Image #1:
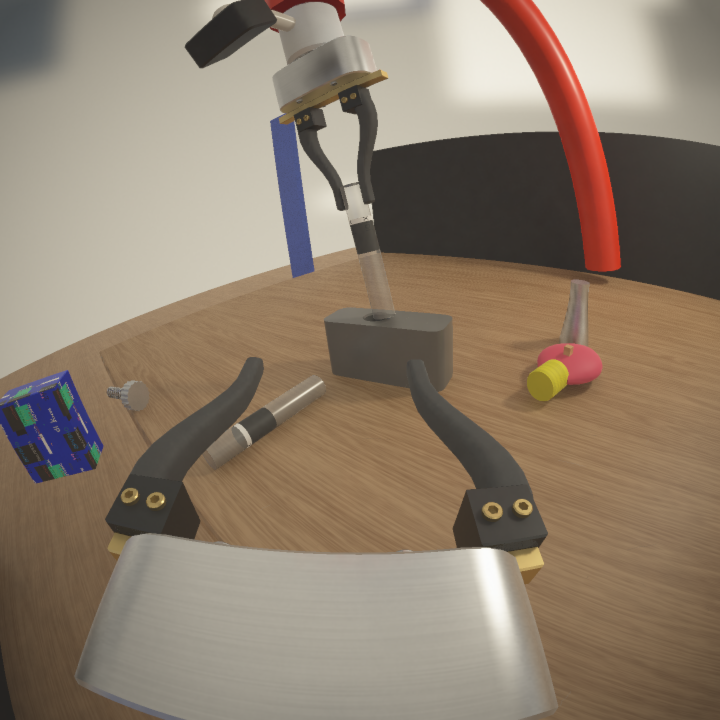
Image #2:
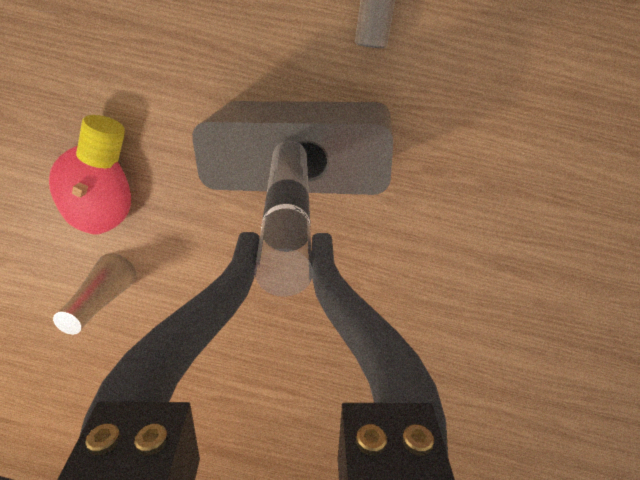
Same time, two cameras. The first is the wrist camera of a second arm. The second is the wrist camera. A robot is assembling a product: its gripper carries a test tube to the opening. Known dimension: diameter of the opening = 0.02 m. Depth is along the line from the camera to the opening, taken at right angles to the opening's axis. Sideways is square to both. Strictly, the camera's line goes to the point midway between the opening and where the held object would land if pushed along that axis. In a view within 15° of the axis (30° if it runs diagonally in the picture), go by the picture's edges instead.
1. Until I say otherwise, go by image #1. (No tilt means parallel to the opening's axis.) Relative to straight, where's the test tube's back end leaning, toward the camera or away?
It's leaning away from the camera.
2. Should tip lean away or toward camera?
away
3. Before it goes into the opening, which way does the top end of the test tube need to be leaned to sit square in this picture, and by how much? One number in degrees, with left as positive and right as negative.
-8°
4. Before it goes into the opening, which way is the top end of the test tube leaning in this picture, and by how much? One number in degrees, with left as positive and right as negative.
8°
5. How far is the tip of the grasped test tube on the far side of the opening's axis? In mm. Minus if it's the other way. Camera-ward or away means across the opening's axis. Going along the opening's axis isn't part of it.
-7.3
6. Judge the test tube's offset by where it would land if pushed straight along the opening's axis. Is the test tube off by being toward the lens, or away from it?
Toward the lens, 7.3 mm.
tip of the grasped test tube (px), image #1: (384, 317)
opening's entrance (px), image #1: (376, 316)
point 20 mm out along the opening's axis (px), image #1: (373, 293)
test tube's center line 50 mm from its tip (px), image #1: (370, 257)
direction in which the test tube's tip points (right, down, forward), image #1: [0.25, 0.91, 0.34]
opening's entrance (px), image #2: (308, 161)
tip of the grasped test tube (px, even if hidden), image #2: (289, 156)
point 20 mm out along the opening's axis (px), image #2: (302, 175)
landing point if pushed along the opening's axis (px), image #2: (290, 155)
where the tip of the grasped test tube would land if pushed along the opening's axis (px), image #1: (384, 318)
